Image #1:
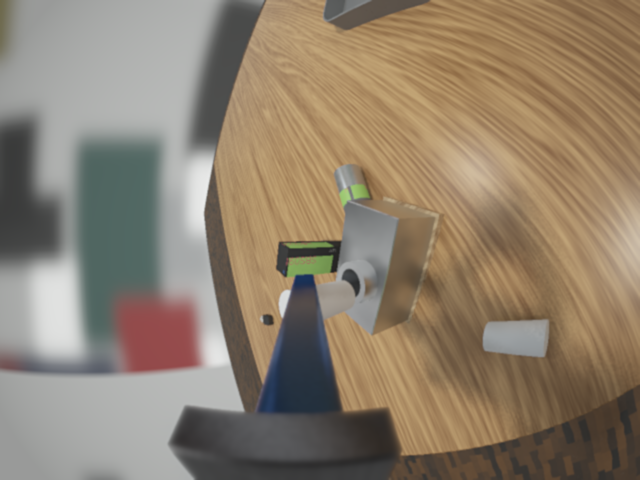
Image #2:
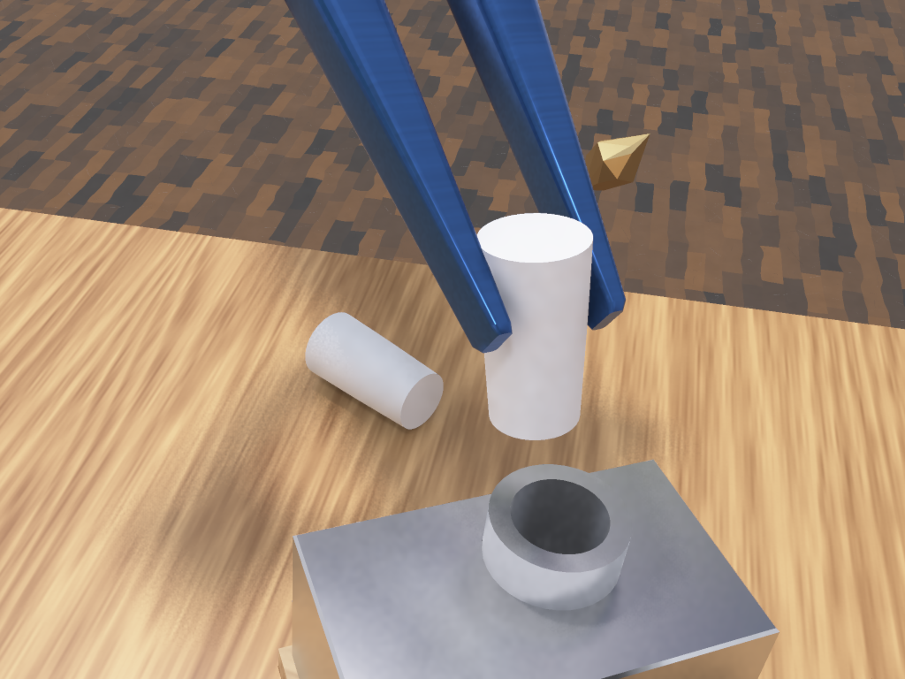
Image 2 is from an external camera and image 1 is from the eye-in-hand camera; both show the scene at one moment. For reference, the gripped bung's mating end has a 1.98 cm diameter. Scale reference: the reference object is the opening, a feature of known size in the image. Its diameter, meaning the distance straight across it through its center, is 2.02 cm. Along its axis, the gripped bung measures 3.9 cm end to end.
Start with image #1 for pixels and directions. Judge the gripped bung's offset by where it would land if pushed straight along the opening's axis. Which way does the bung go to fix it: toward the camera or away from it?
Away from the camera, 12 mm.
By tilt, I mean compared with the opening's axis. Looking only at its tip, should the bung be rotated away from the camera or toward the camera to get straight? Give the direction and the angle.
Toward the camera, 10°
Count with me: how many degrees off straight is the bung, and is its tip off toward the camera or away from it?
10 degrees, away from the camera.
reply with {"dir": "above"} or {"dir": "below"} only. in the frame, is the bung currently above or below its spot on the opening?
{"dir": "below"}
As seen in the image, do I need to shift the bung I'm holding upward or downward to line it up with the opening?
upward
